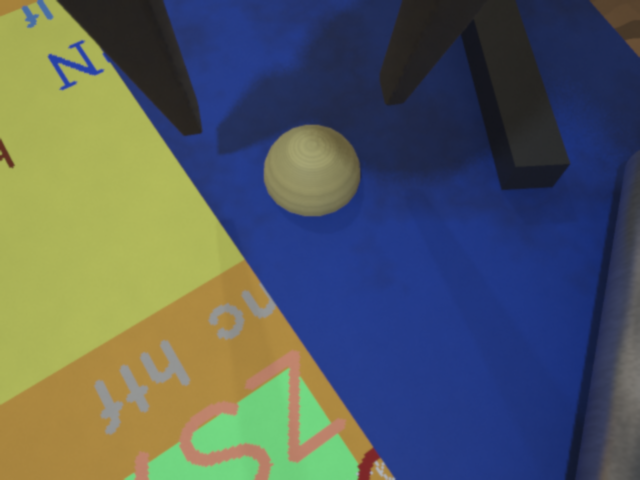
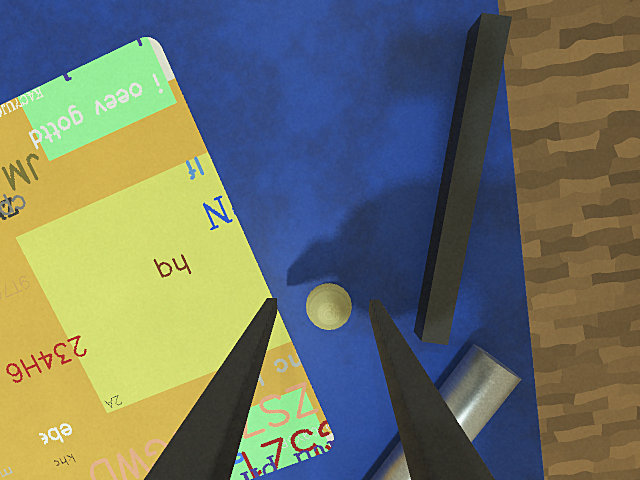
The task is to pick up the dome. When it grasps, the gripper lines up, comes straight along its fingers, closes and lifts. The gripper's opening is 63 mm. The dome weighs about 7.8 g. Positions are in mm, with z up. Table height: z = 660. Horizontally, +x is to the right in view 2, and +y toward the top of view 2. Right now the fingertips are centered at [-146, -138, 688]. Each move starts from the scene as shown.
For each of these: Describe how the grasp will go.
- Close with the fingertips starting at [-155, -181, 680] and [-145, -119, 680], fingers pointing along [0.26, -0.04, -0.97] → The fingers miss it, and close on air.
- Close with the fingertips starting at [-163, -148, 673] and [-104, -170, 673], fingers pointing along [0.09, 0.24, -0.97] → It slips out of the fingers as they lift.
